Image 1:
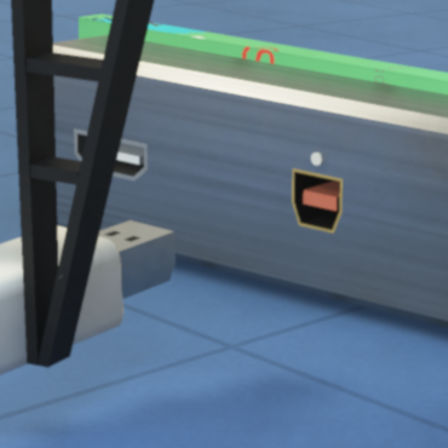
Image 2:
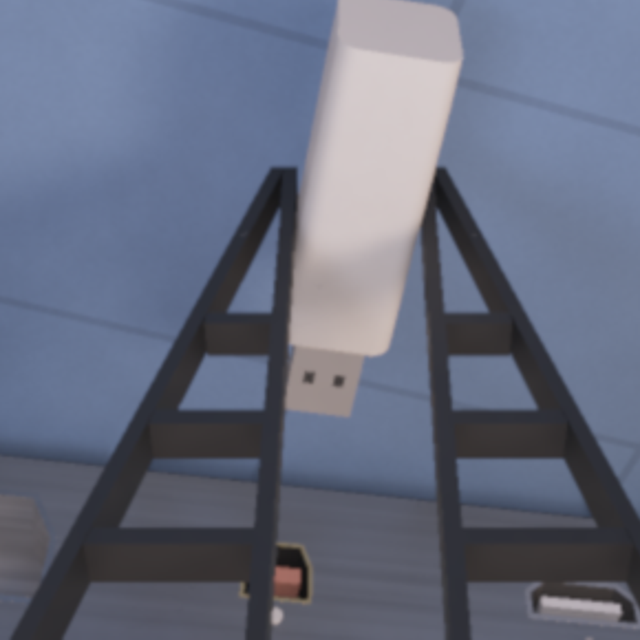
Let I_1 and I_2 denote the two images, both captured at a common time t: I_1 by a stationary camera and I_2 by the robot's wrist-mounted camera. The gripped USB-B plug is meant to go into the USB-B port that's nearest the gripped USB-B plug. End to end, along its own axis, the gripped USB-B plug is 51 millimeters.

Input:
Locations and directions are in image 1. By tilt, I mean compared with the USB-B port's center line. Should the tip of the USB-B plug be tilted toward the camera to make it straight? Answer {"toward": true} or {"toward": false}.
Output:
{"toward": false}

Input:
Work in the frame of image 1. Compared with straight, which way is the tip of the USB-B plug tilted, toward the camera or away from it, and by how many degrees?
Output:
Toward the camera, 2°

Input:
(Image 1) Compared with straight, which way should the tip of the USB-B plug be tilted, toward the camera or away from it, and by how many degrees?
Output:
Away from the camera, 2°

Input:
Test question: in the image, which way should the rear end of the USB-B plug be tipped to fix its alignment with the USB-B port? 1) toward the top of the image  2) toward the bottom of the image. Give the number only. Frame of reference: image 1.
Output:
1

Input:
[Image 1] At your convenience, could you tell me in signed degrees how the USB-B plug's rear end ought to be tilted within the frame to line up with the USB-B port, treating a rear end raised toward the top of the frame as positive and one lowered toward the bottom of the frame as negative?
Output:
+2°

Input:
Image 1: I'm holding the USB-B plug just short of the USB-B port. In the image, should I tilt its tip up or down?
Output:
Down
